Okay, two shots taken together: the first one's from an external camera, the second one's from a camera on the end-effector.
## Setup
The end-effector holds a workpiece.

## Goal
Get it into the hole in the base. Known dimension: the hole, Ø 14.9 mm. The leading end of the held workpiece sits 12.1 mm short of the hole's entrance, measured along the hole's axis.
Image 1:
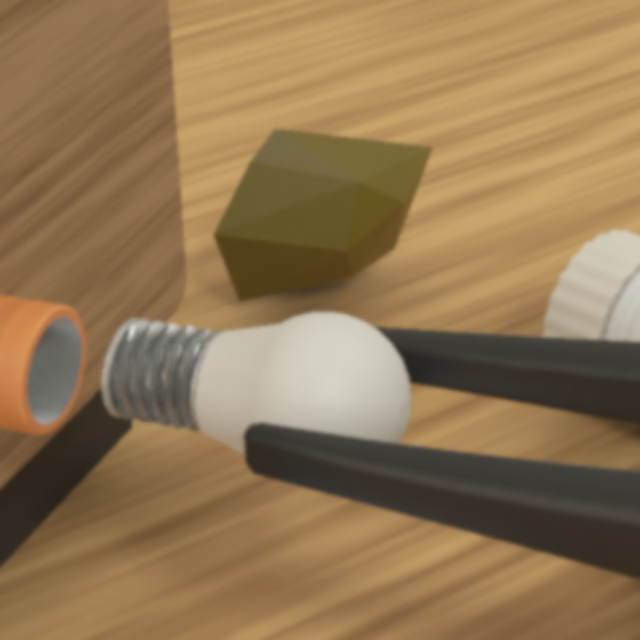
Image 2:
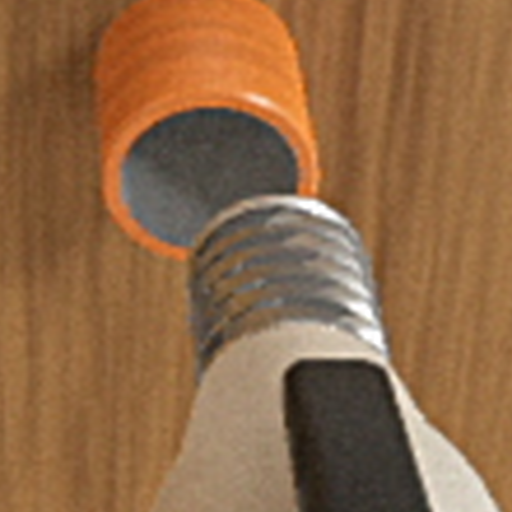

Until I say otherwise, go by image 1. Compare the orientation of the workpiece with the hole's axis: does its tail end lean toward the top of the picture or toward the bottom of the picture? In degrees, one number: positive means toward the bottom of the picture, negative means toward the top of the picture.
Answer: 0
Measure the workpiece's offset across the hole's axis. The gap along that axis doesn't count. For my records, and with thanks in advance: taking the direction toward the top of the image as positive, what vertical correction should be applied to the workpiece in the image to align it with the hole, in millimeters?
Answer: -2.0 mm
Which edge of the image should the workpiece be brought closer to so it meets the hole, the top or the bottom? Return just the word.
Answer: bottom
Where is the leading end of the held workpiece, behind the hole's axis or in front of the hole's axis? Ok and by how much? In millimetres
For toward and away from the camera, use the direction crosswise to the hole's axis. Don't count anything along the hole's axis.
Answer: In front, 4.0 mm
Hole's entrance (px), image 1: x=54, y=370
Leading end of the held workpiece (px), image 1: x=124, y=366
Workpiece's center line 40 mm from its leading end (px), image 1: x=400, y=413
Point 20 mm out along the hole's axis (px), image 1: x=187, y=393
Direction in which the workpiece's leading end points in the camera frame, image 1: [-0.96, -0.12, 0.24]
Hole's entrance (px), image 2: x=208, y=180
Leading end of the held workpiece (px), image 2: x=274, y=262
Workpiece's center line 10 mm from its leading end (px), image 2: x=289, y=360
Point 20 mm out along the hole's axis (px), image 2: x=230, y=361
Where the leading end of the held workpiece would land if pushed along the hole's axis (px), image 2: x=257, y=158
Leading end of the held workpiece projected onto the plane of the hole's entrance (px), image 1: x=44, y=353
